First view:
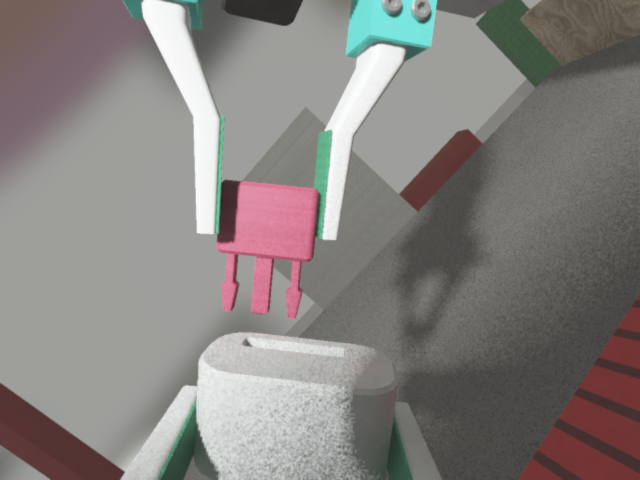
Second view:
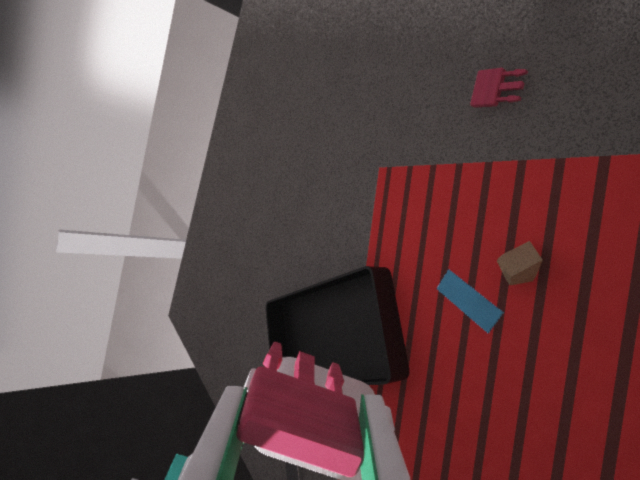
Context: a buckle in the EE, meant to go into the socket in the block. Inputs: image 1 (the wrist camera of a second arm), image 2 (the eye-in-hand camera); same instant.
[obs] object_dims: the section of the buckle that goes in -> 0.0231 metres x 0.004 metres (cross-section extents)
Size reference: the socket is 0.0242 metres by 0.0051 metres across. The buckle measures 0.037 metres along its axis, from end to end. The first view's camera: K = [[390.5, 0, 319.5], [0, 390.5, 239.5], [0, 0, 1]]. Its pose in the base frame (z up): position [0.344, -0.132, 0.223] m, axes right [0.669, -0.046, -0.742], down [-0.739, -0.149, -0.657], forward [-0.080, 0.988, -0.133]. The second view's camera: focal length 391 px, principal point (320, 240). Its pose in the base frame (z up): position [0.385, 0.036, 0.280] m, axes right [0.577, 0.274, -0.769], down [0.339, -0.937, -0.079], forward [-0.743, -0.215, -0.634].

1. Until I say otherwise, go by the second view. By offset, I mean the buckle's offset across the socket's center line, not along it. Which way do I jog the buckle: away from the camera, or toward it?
away

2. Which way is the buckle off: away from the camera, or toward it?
toward

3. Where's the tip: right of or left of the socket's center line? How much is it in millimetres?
left, 4.5 mm

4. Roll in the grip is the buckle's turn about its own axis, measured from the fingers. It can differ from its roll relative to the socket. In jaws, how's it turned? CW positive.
+18°

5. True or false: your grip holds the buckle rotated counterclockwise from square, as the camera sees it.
False

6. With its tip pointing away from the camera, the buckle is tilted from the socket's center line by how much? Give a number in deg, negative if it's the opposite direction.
1

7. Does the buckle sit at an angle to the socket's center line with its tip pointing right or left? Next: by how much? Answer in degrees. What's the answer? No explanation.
left, 1°
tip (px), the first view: (260, 312)
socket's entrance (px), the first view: (293, 346)
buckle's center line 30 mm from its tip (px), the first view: (269, 208)
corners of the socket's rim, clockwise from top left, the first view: (245, 336), (344, 348), (345, 357), (240, 345)
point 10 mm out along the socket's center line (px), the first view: (297, 306)
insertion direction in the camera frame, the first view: [-0.10, 0.99, 0.14]
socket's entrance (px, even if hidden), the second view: (317, 426)
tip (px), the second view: (304, 358)
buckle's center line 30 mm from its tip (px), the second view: (302, 427)
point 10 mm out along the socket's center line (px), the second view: (317, 450)
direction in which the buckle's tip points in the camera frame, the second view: [-0.02, -0.20, 0.98]
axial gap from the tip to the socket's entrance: 0.2 mm
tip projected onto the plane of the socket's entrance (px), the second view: (304, 358)
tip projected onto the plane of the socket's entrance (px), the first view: (260, 313)

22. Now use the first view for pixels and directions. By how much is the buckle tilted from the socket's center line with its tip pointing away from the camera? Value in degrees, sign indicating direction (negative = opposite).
-1

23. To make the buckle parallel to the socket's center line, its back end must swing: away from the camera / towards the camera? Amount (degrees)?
towards, 1°
